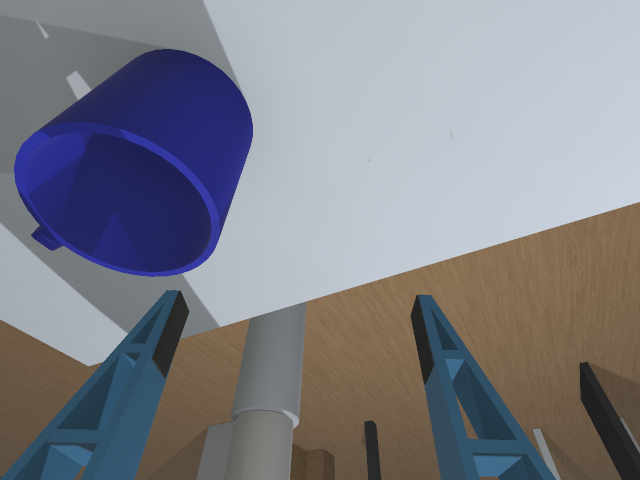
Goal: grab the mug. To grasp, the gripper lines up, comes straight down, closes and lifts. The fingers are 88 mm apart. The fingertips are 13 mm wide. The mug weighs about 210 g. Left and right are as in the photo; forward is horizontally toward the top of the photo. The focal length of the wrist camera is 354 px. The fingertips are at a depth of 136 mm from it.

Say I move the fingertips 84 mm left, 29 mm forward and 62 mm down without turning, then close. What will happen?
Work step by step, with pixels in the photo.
Open fingertips: [30, 152] and [218, 154]
Their height above the table: 51 mm
Way in: a finger hits the mug at [194, 185].
Answer: A finger hits the mug on the way in.
